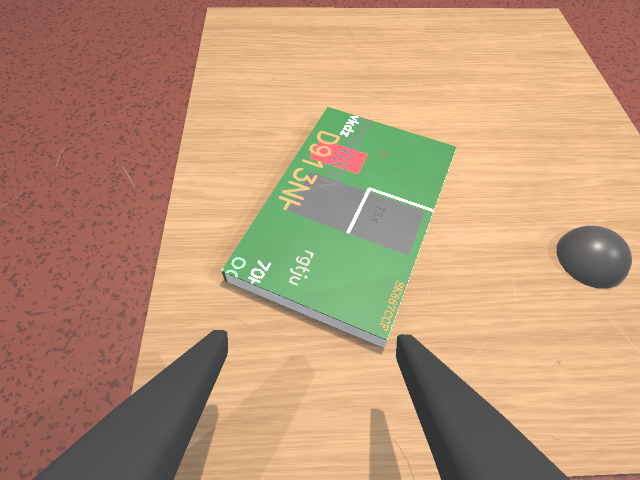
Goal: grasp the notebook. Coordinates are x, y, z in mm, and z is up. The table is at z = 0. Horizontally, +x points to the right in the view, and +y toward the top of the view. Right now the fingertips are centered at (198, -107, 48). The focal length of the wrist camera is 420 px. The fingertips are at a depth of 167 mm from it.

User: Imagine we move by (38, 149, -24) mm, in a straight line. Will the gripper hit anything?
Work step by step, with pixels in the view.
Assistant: Path of the gripper's tip: (312, 344) to (373, 130)
Height above the table: 48 mm to 25 mm
Nothing is in the way.
Answer: No.

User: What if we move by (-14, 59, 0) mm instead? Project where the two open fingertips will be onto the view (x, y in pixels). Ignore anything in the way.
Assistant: (212, 221) and (354, 224)
